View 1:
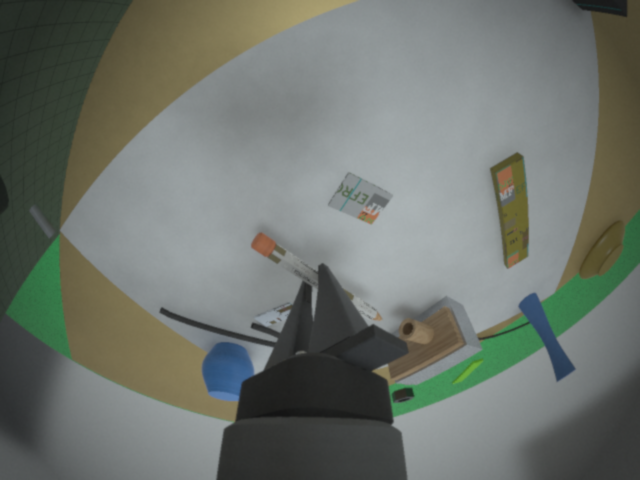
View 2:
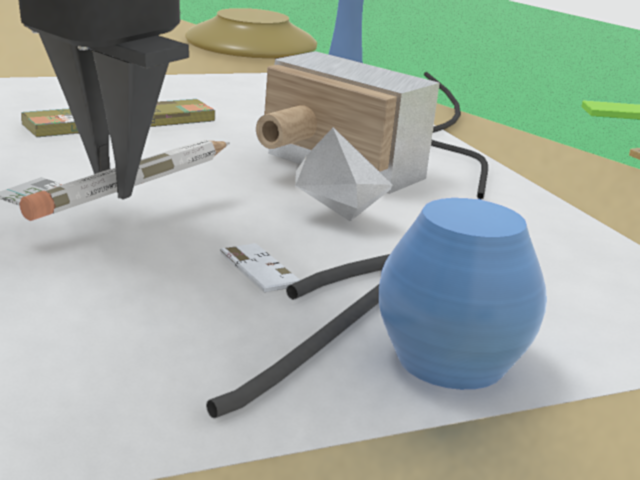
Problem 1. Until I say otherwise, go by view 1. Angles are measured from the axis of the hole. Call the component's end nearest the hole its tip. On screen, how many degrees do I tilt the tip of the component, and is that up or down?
8°, up
